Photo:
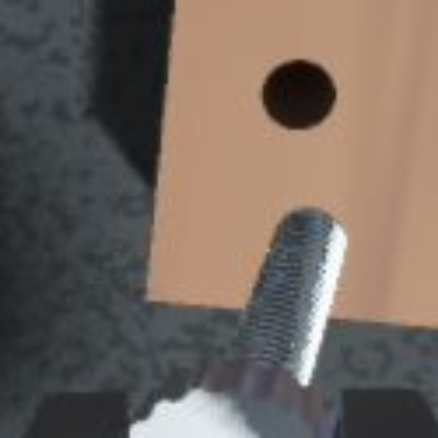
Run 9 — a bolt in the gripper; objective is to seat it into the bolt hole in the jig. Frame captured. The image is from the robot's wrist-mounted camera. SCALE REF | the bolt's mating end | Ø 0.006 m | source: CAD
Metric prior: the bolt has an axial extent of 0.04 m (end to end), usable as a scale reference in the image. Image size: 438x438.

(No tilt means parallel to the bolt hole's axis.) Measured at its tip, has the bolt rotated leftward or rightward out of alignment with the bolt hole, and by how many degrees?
Rightward, 10°
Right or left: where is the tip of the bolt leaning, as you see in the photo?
right
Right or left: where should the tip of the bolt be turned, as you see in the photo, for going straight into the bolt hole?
left
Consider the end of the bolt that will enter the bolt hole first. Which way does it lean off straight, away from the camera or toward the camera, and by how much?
Away from the camera, 2°
